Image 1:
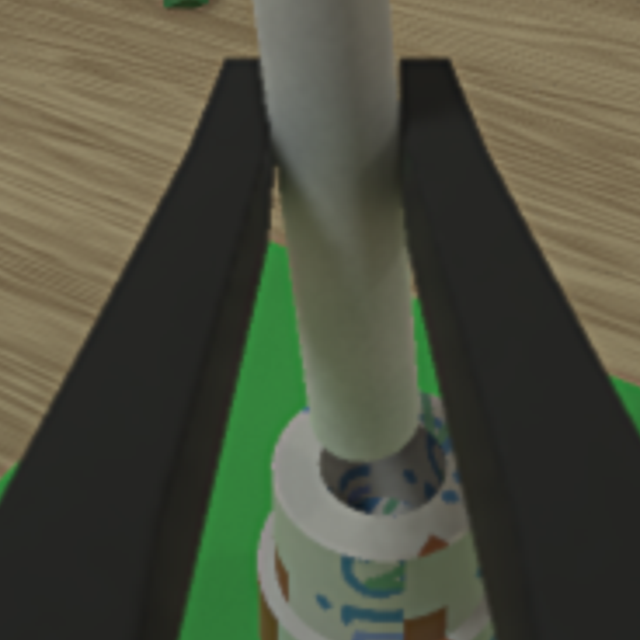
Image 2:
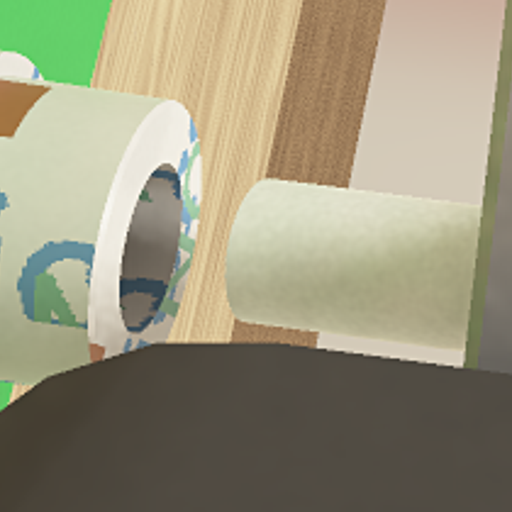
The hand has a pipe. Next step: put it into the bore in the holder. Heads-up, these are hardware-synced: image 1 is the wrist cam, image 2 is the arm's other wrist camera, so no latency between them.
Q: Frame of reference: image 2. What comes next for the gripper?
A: Swing the pipe's tail end 9.5° away from the viewer, pivoting on its tip. Shift the pipe 1.1 mm toward the bottom of the picture and 2.8 mm away from the viewer. Then slide it straight in.
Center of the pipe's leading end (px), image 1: (364, 412)
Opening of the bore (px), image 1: (382, 463)
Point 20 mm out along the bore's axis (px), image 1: (385, 325)
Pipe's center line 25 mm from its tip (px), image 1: (348, 252)
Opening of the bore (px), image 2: (152, 248)
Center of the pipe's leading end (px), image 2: (258, 250)
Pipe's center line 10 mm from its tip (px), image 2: (370, 265)
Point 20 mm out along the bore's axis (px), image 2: (383, 282)
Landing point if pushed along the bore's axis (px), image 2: (144, 233)
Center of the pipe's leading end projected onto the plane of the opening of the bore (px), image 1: (364, 477)
